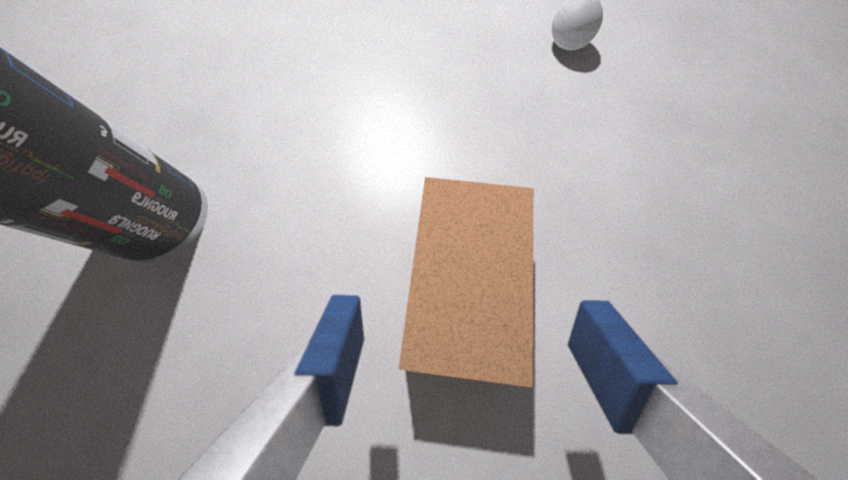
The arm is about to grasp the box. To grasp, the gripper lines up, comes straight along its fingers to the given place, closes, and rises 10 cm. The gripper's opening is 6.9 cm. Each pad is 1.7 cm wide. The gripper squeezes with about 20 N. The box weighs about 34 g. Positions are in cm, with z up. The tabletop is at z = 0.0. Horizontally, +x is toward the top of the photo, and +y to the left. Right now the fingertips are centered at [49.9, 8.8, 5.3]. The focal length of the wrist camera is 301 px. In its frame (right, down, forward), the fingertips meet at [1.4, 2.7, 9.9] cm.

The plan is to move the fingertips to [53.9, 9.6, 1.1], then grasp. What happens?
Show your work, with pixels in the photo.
Open fingertips: [367, 243] and [505, 246]
Their height above the table: 1.1 cm
Way in: a finger hits the box at [527, 312].
Answer: A finger hits the box on the way in.

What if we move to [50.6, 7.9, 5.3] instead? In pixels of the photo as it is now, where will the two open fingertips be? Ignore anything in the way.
[391, 298] and [596, 302]
